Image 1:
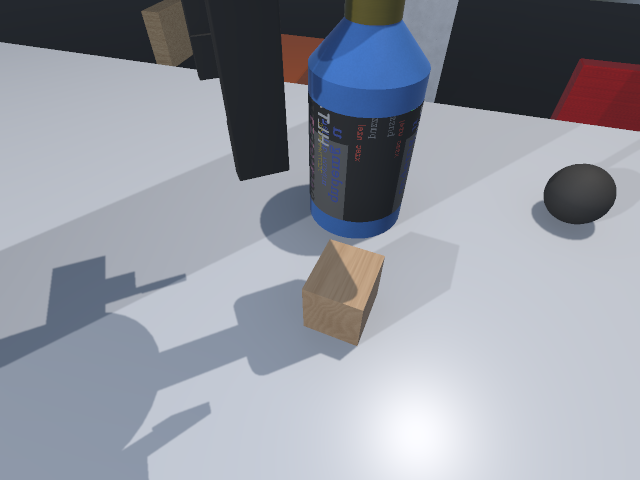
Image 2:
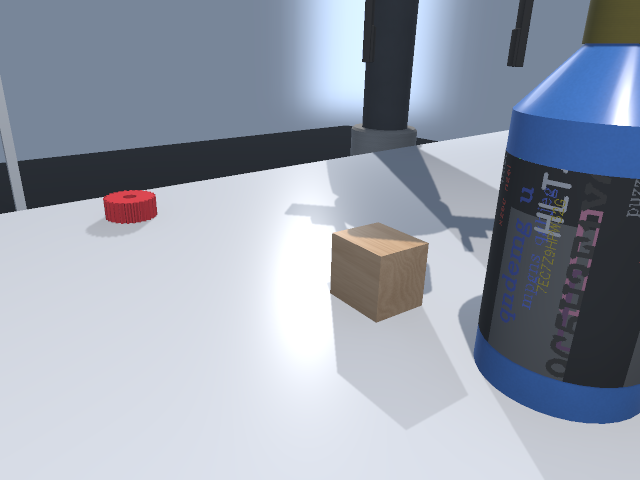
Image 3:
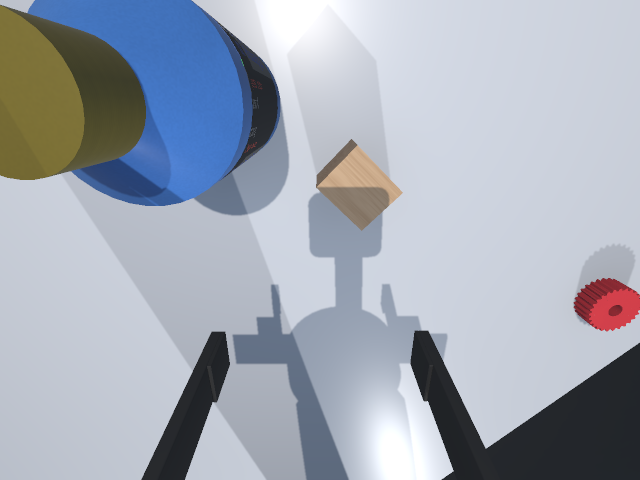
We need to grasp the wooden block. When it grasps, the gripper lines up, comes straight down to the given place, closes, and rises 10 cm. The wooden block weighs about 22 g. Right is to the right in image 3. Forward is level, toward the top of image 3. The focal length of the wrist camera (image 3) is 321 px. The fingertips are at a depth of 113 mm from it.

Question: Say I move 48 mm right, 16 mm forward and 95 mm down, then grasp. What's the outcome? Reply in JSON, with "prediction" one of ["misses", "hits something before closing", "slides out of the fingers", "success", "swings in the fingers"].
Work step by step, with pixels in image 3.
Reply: Open fingertips: (344, 217) and (451, 217)
Their height above the table: 17 mm
Way in: a finger hits the wooden block at (346, 215).
Answer: {"prediction": "hits something before closing"}

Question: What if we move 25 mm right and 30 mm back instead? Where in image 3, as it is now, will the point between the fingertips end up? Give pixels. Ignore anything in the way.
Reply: (385, 409)

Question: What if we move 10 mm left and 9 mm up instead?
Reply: (288, 365)
